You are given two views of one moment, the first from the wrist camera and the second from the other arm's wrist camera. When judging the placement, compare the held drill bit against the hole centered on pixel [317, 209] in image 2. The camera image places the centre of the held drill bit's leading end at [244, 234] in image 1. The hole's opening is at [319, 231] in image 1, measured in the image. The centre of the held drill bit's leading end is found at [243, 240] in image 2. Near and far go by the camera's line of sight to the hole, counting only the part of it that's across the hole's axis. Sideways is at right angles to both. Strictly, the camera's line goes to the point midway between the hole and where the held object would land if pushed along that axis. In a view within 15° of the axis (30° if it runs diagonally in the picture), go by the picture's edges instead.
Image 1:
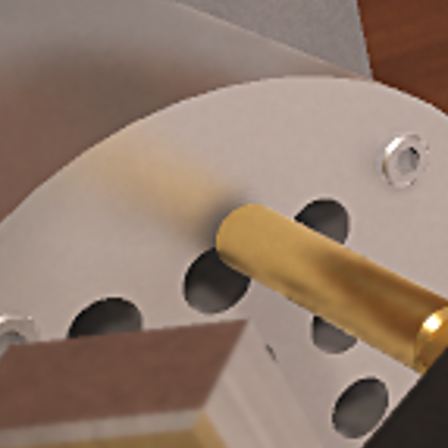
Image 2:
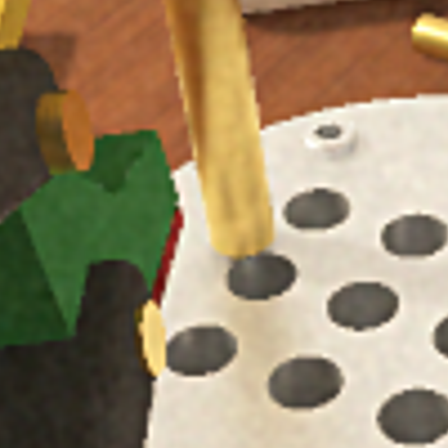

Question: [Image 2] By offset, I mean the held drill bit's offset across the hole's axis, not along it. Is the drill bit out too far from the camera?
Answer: No
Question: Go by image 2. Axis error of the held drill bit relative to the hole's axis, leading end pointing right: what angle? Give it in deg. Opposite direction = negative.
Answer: 0
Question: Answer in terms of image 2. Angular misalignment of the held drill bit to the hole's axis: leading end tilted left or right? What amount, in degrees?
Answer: 0°
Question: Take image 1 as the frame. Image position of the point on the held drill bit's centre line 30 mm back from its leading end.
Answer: [401, 318]
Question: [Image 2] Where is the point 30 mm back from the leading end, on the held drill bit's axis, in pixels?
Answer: [206, 25]
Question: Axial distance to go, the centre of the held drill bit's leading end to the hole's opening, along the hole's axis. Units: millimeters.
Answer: 1.0 mm
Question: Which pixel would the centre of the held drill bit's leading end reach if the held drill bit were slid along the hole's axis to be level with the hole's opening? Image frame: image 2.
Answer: [244, 247]
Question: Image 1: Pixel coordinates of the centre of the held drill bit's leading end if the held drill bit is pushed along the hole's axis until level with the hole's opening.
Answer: [240, 231]
